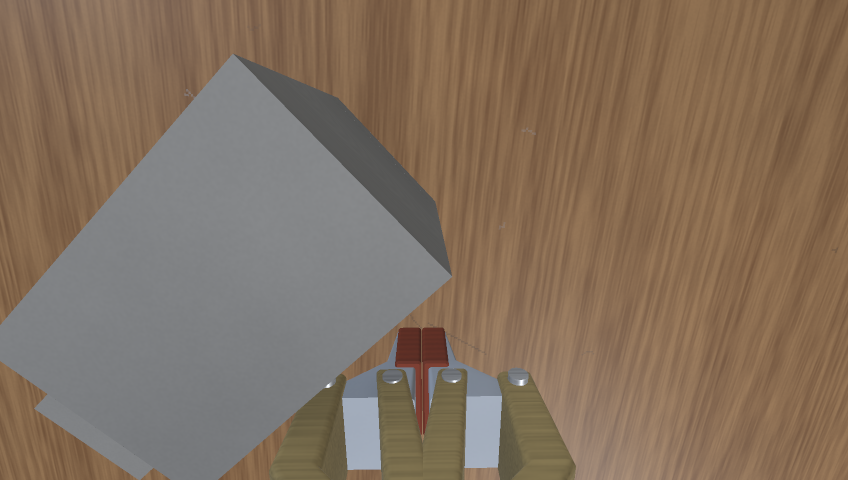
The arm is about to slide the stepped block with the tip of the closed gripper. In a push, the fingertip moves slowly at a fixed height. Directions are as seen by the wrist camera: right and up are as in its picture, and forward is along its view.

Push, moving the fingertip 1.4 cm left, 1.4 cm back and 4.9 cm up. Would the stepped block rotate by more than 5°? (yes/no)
yes
